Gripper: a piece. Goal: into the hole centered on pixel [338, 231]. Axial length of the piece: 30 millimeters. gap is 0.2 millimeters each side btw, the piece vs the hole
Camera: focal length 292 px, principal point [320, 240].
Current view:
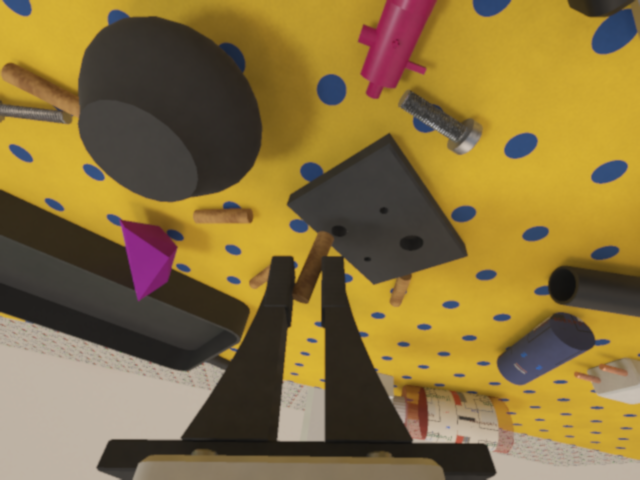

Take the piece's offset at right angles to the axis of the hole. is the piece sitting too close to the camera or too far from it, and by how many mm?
too close to the camera, 7.6 mm
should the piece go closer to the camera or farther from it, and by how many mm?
farther from the camera, 7.6 mm
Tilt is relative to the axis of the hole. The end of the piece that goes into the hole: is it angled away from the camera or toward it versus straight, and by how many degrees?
Toward the camera, 8.9°
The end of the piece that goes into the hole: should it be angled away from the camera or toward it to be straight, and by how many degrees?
Away from the camera, 8.9°
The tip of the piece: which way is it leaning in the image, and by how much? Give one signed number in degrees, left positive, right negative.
-10.7°
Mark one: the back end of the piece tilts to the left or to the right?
left
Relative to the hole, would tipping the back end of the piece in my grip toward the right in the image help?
Yes
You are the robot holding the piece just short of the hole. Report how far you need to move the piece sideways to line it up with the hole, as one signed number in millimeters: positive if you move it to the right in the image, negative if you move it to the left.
+5.5 mm
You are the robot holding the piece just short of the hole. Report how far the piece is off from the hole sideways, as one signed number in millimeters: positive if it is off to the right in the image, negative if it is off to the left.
-5.5 mm
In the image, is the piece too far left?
Yes
